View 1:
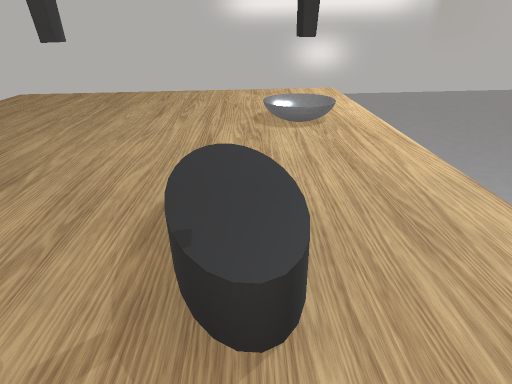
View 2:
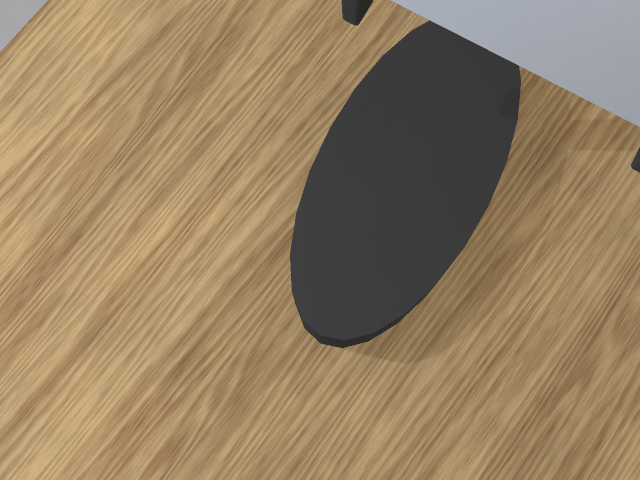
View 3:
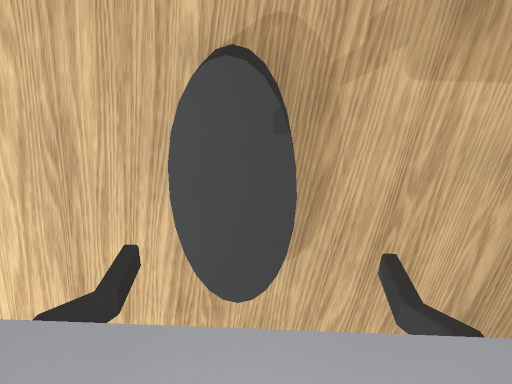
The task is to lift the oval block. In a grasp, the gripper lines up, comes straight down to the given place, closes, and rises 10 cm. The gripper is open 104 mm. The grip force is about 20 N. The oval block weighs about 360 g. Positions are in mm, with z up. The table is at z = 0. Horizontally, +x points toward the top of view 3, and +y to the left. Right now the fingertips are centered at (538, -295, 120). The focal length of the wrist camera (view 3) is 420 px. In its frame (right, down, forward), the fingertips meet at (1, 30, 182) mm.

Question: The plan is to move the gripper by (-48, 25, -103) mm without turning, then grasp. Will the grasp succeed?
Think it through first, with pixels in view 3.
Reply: Open fingertips: (152, 223) and (300, 229)
Their height above the table: 17 mm
Way in: clear.
The fingers overlap it by 21 mm from their tips.
Width at the pads: 72 mm
Once gripped, the pads press on it about 10° from head-on.
Weight: about 360 g
Center of mass: (235, 183), 35 mm horizontally from the middle of where it's gripped
The pads can hold that.
Answer: Yes.
